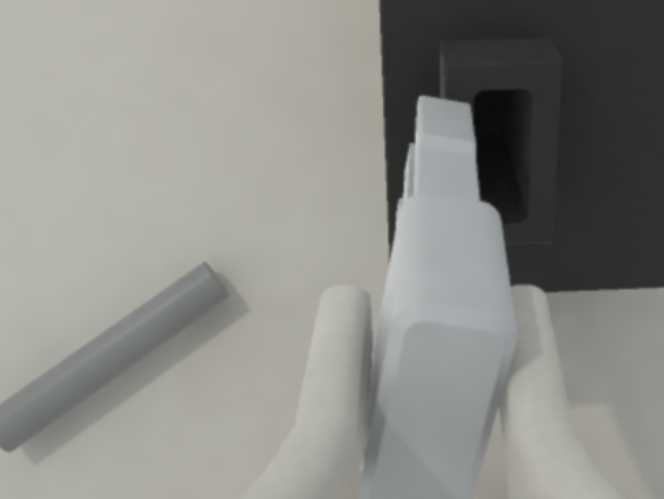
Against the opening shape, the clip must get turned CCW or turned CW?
CCW

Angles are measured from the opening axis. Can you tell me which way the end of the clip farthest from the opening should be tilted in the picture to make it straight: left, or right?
Right

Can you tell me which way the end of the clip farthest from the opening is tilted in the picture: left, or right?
Left

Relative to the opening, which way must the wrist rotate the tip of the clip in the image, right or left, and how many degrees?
Left, 3 degrees

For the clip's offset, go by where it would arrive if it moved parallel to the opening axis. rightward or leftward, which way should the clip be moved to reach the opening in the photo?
rightward

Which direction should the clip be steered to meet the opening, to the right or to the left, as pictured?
It should be steered to the right.

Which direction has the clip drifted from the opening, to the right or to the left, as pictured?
It has drifted to the left.

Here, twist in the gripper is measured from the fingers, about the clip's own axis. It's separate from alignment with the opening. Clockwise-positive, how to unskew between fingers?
-11°

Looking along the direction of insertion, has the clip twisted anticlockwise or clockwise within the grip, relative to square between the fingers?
clockwise

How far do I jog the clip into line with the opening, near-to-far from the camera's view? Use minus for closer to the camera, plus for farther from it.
+3 mm

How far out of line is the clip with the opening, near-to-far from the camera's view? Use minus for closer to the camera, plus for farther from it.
-3 mm

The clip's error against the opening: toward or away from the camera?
Toward
